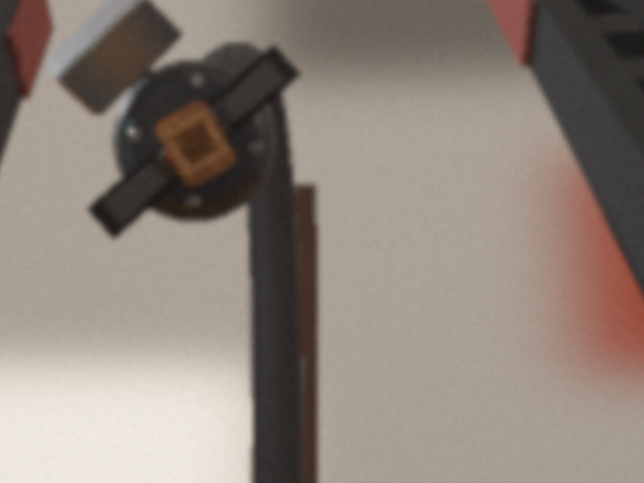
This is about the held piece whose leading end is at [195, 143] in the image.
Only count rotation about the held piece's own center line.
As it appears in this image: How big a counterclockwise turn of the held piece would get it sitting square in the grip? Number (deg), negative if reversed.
12
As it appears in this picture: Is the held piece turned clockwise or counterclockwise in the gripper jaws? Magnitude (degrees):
Clockwise, 12°
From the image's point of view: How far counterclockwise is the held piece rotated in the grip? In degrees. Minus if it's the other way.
-12
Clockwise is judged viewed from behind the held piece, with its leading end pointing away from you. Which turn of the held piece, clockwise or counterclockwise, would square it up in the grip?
Clockwise
